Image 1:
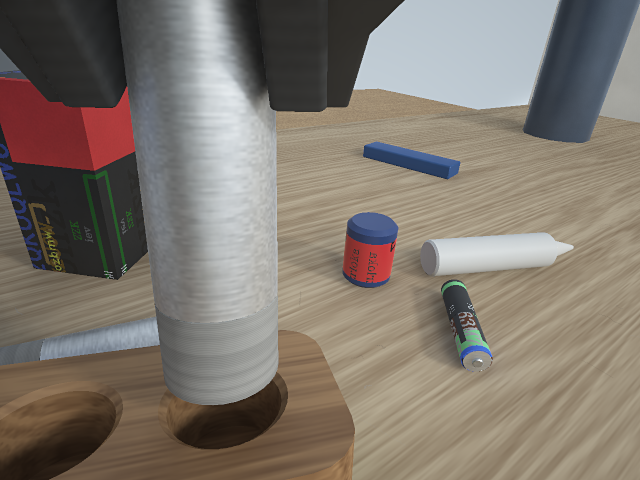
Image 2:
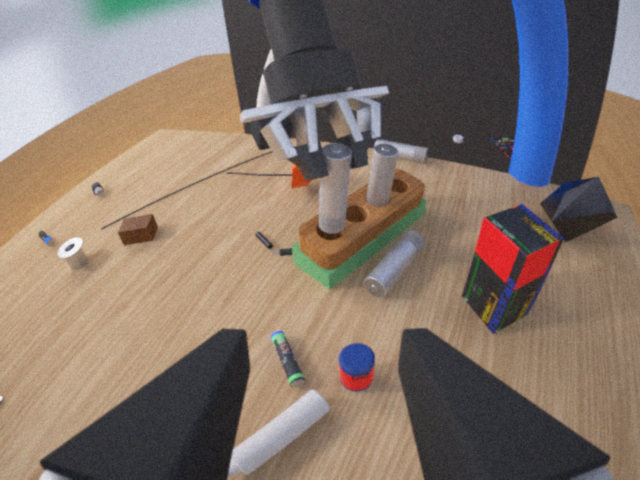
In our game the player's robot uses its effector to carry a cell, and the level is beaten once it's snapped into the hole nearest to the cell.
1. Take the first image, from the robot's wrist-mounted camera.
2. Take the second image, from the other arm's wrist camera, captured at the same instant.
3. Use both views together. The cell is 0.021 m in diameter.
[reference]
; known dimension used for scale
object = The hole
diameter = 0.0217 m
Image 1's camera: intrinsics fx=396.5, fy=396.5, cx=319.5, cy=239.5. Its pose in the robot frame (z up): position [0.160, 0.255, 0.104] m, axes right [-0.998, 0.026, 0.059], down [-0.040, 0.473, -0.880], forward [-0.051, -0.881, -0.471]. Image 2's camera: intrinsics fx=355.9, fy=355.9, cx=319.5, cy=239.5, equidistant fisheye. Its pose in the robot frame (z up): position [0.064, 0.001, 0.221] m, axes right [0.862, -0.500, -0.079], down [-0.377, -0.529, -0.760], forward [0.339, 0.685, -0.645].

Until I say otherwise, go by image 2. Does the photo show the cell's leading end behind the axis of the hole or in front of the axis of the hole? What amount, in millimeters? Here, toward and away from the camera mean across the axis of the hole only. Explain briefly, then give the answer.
Image 2: tip at (331, 224), hole at (330, 229)
Image 1: tip at (223, 366), hole at (225, 397)
Let g be the gap along the axis, d the offset away from image 2's camera, and s the offset to the right in image 2
s ≈ 0.7 mm
In image 2 it looks 4.0 mm out along the axis: 0.71 g + 0.71 d = 4.0
In image 1 it looks 5.5 mm out along the axis: 0.76 g - 0.43 d + 0.48 s = 5.5
Solving: g = 6.4 mm, d = -0.7 mm
So: In front, 0.7 mm

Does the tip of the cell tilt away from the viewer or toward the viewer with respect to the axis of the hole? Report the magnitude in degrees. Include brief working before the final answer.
Tip at (331, 224)
50 mm back along its center line: (334, 174)
If it were straight, that would be at (335, 174)
The difference has a component of 0.1 px toward the viewer
At about 0.83 px/mm, that's 0.1 / 0.83 = 0.1 mm
Its tail end leans asin(0.1 / 50) = 0° that way
So: 0°

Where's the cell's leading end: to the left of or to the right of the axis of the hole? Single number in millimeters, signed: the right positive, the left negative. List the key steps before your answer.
Tip at (331, 224), hole at (330, 229)
Gap along the axis ≈ 6.4 mm
Pushed straight in, it lands at (331, 230)
Its miss has a component of 0.9 px to the right
Scale that way ≈ 1.22 px/mm
Offset = 0.9 / 1.22 = 0.7 mm
So: +0.7

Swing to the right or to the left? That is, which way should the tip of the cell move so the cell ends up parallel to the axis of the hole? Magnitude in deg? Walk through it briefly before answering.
Tip at (331, 224)
50 mm back along its center line: (334, 174)
If it were straight, that would be at (335, 174)
The difference has a component of 0.7 px to the left
At about 1.41 px/mm, that's 0.7 / 1.41 = 0.5 mm
Its tail end leans asin(0.5 / 50) = 1° that way, so its tip points to the right
So: Left, 1°
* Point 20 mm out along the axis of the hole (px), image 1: (218, 306)
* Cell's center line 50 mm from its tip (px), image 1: (204, 85)
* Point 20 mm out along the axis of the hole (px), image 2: (331, 211)
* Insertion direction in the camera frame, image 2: [-0.03, 0.68, 0.73]
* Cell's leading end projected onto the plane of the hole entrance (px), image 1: (225, 394)
